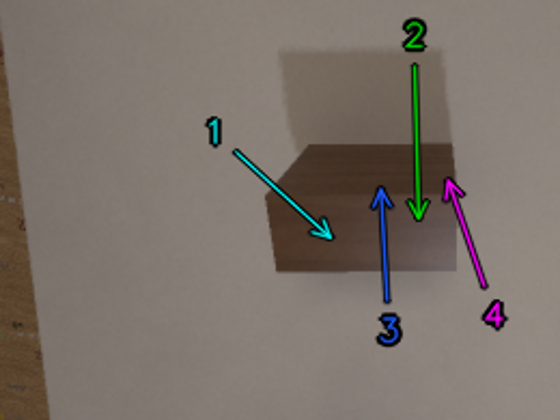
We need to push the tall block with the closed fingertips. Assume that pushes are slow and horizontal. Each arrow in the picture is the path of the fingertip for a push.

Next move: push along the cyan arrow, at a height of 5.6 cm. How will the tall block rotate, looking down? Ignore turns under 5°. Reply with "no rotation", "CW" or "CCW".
CCW
